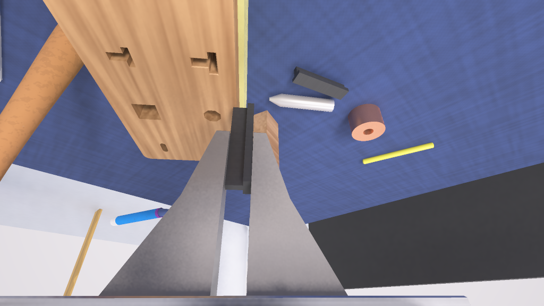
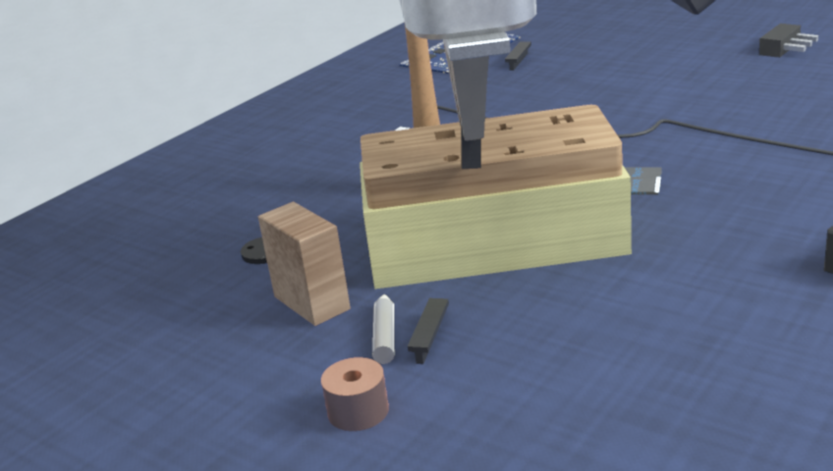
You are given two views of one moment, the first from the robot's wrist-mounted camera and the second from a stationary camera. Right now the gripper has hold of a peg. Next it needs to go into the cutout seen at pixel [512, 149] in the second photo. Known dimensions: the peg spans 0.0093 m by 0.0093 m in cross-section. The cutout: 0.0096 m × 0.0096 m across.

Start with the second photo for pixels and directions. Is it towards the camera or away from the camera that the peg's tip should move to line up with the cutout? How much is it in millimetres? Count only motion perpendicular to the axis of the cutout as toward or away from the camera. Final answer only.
Away, 17 mm
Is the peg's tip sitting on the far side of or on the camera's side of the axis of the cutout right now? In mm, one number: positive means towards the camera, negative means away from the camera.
17
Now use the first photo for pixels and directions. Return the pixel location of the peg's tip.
(243, 110)
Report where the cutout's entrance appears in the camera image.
(203, 63)
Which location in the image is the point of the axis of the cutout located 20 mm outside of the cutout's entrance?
(195, 102)
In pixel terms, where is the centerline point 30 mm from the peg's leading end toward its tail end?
(239, 164)
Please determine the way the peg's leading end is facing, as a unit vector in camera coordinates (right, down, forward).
[-0.02, -0.80, 0.60]
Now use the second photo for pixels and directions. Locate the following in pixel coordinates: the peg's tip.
(470, 164)
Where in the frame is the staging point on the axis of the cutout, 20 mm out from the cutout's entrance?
(510, 111)
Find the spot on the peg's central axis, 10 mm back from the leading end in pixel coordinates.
(470, 145)
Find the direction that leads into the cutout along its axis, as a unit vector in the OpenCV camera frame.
[0.11, 0.88, 0.47]
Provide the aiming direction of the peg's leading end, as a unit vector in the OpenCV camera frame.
[0.02, 0.88, 0.47]
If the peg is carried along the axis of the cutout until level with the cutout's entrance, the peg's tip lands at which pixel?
(470, 168)
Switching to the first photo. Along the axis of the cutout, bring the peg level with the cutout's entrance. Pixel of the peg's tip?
(243, 107)
